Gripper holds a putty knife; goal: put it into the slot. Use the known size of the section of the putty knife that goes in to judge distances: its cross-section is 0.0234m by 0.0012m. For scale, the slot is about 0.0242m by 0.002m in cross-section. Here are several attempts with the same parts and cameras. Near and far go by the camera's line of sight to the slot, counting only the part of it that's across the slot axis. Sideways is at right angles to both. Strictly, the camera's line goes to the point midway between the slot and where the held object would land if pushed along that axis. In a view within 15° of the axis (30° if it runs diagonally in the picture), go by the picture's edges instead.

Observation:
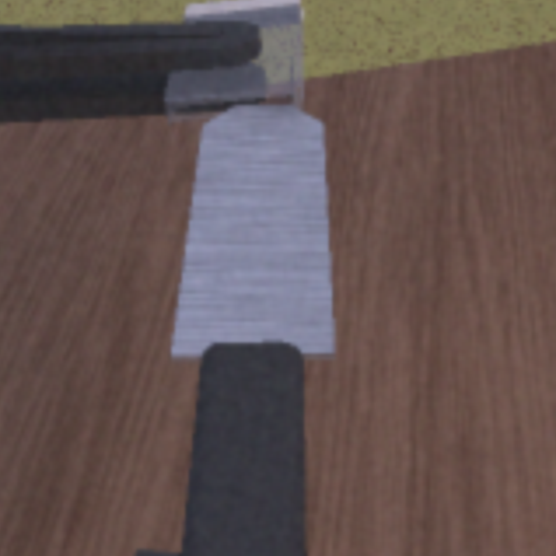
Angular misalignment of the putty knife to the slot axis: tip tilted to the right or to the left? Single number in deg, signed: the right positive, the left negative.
-1

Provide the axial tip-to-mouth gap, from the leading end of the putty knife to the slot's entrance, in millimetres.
0.4 mm

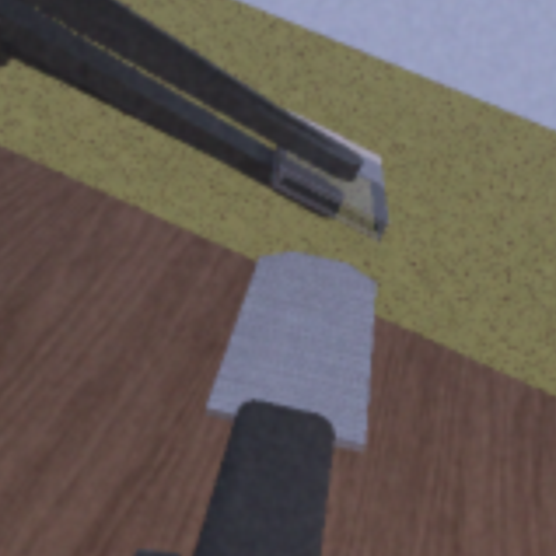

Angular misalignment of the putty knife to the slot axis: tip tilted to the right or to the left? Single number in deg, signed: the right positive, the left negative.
4

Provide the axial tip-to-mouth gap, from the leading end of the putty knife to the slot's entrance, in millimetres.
24.8 mm

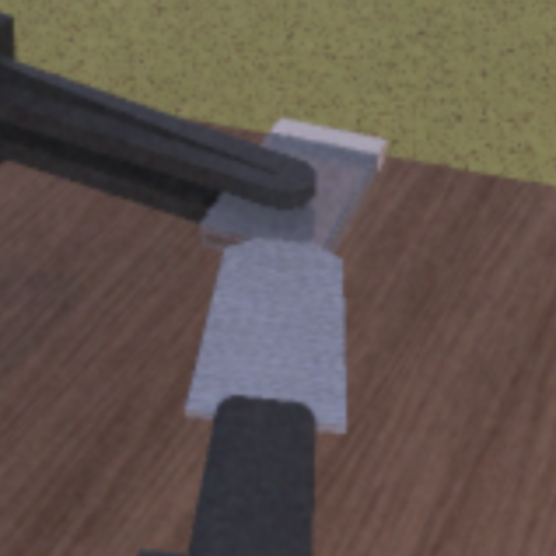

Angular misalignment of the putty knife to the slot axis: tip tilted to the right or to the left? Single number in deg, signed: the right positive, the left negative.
-9

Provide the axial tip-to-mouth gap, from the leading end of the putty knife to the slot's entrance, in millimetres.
2.0 mm

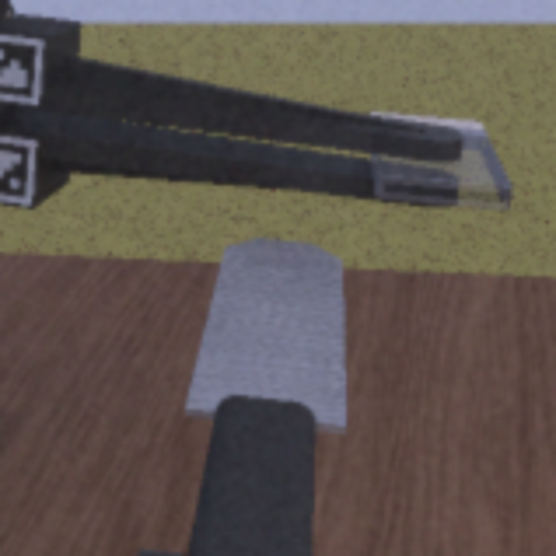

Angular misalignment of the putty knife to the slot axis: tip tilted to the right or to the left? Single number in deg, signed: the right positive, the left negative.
0

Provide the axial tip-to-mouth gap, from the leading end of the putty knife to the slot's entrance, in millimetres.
2.1 mm

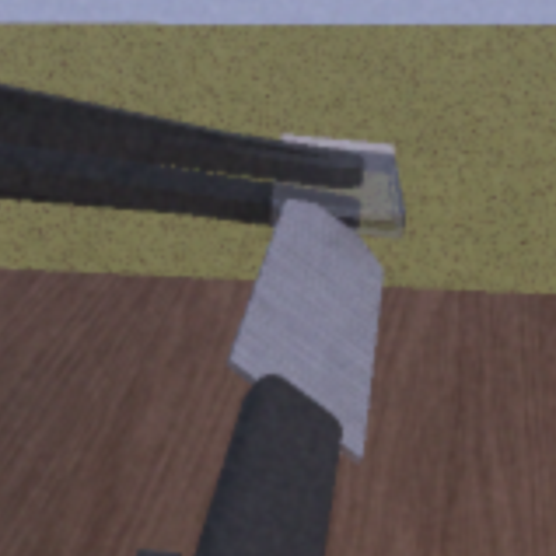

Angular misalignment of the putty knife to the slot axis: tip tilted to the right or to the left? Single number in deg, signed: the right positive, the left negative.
5

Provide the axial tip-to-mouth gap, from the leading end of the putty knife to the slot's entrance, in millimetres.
0.5 mm

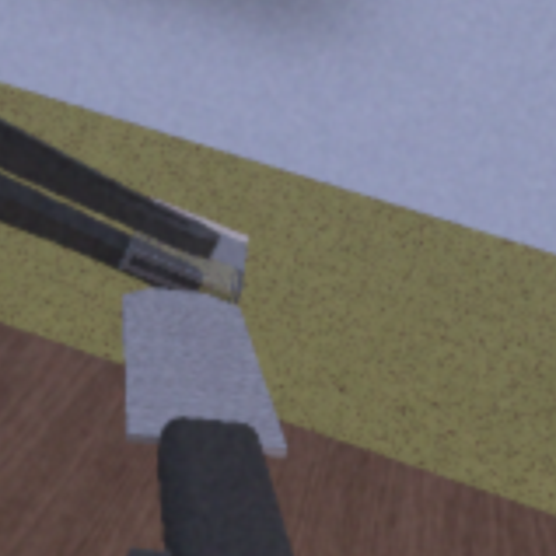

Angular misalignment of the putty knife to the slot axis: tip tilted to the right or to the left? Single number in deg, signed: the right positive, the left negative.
-8

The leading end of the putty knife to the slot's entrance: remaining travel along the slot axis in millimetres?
Can't tell exactly at this size: probably 15 to 44 mm. A closer look would help.

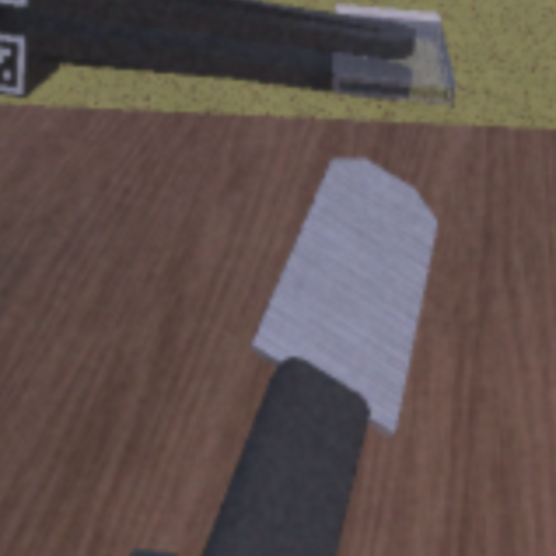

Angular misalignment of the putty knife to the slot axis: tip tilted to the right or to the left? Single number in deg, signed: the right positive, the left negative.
10

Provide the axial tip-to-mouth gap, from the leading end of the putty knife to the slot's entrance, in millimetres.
29.9 mm

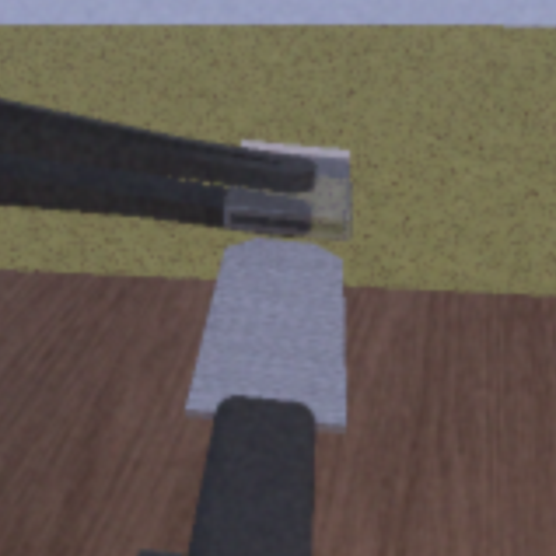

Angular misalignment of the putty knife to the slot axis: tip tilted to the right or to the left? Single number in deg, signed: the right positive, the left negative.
0

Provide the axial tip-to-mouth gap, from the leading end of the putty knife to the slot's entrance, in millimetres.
10.7 mm
